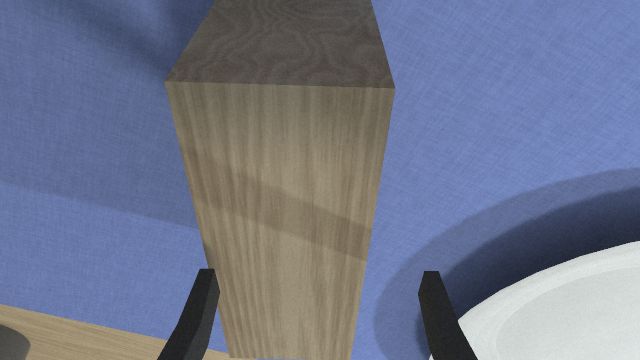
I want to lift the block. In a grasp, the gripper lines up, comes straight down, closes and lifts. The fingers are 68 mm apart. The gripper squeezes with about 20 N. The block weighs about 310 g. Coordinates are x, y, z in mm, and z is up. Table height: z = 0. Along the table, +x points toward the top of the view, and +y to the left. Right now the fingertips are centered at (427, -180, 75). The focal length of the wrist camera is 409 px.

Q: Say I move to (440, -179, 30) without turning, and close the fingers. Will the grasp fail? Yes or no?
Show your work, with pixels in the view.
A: Open fingertips: (234, 166) and (404, 168)
Their height above the table: 30 mm
Way in: a finger hits the block at (205, 253).
Answer: Yes

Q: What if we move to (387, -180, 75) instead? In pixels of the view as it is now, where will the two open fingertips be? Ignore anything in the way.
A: (234, 342) and (404, 343)

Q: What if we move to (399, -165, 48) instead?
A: (206, 265) and (364, 267)

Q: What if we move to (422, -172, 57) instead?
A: (209, 247) and (390, 249)

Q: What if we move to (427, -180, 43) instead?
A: (233, 212) and (405, 213)

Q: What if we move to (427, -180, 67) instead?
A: (222, 260) and (416, 262)
